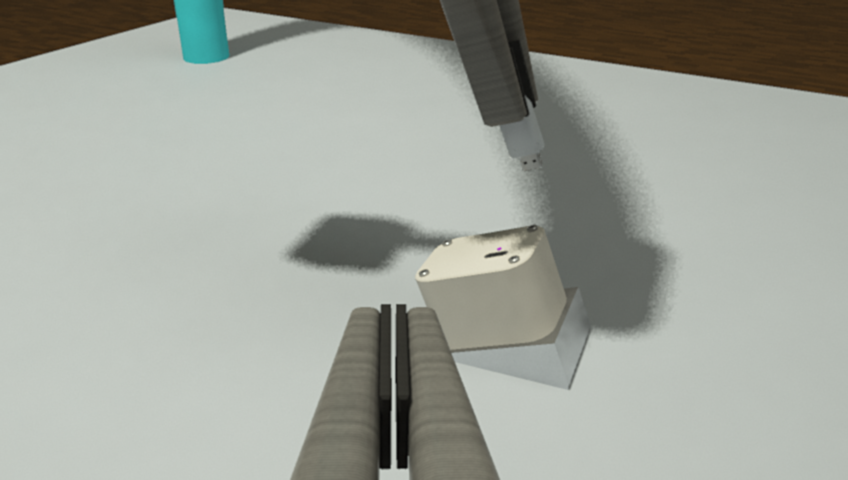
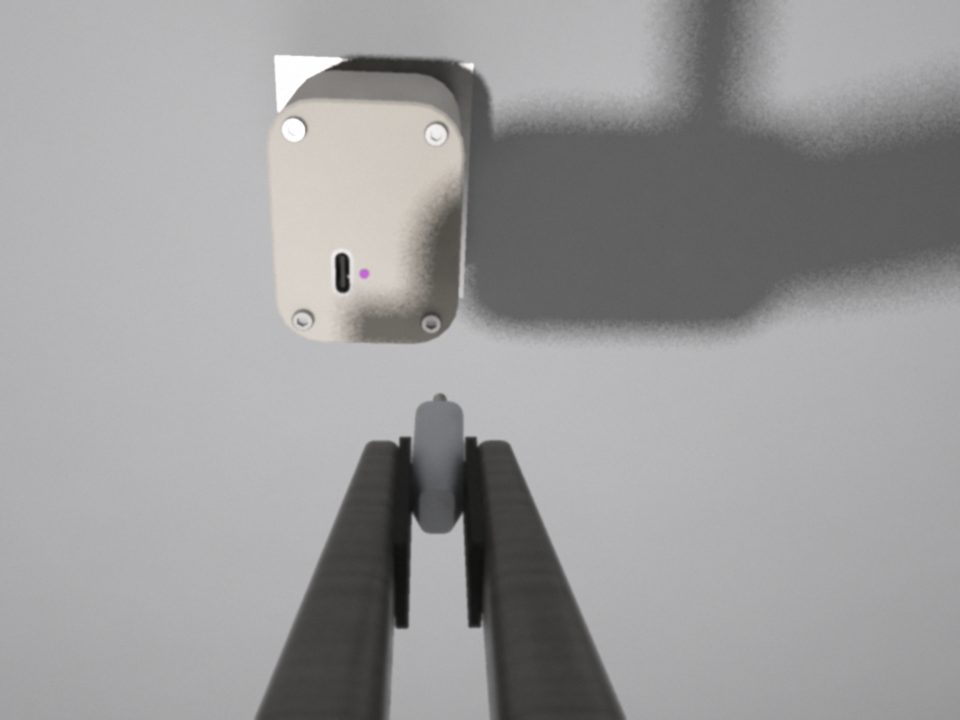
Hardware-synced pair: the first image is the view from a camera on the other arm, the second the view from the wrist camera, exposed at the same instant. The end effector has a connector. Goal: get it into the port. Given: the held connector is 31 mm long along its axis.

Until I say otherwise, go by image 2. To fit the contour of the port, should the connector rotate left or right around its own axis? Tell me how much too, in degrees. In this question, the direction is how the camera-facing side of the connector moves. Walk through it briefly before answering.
Across its tip, its midline runs from (433, 412) to (446, 412)
Matched to the port, that would run from (433, 411) to (446, 412)
So it's rolled about 1° left
So: right, 1°

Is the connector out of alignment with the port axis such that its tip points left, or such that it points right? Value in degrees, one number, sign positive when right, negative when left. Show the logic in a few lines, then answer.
Tip at (439, 412)
30 mm back along its center line: (437, 508)
If it were straight, that would be at (441, 509)
The difference has a component of 4.7 px left
At about 6.42 px/mm, that's 4.7 / 6.42 = 0.7 mm
Its back end leans asin(0.7 / 30) = 1° that way, so its tip points right
So: 1

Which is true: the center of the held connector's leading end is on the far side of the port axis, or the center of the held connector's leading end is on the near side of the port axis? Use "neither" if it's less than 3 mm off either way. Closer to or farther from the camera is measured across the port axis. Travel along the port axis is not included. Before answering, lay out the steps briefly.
Image 2: tip at (439, 412), port at (342, 273)
Image 1: tip at (533, 168), port at (496, 254)
Let g be the gap along the axis, d the offset away from image 2's camera, and s the offset to the right in image 2
s ≈ 21.0 mm
In image 2 it looks 20.6 mm out along the axis: 0.37 g + 0.92 d - 0.14 s = 20.6
In image 1 it looks 26.4 mm out along the axis: 0.93 g - 0.19 d + 0.33 s = 26.4
Solving: g = 24.2 mm, d = 15.9 mm
So: far side
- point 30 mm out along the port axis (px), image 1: (471, 183)
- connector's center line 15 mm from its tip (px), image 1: (521, 132)
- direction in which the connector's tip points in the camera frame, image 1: [0.35, 0.87, 0.35]
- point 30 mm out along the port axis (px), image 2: (327, 337)
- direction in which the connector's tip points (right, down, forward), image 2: [-0.02, -0.45, 0.89]
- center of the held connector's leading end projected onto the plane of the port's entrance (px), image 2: (438, 353)
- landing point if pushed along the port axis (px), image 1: (551, 224)
